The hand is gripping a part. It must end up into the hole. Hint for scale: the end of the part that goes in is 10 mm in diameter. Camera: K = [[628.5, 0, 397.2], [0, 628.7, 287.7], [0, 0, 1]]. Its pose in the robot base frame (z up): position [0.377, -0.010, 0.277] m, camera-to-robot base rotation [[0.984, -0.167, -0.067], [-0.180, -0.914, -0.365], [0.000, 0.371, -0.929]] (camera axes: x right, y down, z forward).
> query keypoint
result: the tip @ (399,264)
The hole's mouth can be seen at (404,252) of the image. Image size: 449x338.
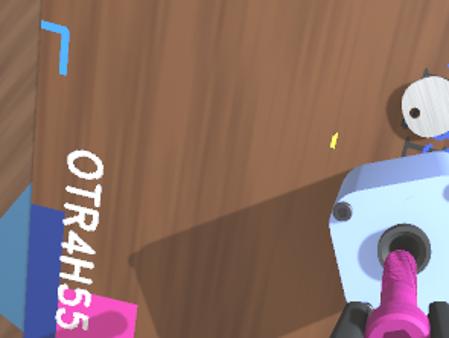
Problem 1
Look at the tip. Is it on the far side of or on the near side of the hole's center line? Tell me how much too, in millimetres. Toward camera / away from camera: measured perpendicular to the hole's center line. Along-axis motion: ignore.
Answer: near side, 0.8 mm
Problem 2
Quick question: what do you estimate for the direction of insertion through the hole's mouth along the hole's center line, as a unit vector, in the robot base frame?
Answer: [0.00, 0.00, -1.00]
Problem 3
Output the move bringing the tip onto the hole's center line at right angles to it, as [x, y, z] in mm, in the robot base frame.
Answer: [1.3, -1.0, 0.0]
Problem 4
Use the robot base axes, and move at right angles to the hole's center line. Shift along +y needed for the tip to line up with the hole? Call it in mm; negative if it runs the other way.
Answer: -1.0
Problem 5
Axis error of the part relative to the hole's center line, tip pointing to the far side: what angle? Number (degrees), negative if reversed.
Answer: -1
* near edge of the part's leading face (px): (399,249)
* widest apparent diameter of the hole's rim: 32 px
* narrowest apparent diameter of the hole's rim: 30 px
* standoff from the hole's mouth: 13.7 mm
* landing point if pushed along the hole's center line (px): (399,250)
